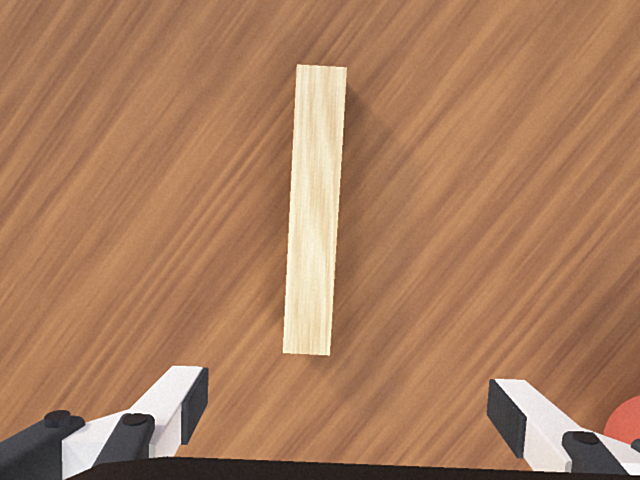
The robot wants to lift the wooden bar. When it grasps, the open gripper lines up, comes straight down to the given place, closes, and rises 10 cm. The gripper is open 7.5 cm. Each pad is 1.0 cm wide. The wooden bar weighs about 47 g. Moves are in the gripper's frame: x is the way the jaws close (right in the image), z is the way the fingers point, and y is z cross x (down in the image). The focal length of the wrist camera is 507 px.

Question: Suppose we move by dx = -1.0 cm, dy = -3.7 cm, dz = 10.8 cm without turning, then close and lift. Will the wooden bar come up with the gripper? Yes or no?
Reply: Yes

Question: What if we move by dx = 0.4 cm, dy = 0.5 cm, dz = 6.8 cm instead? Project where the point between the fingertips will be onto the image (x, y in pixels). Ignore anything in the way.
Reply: [348, 332]

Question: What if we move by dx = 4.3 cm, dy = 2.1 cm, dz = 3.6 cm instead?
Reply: [464, 411]

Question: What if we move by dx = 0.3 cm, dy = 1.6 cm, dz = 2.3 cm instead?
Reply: [352, 409]
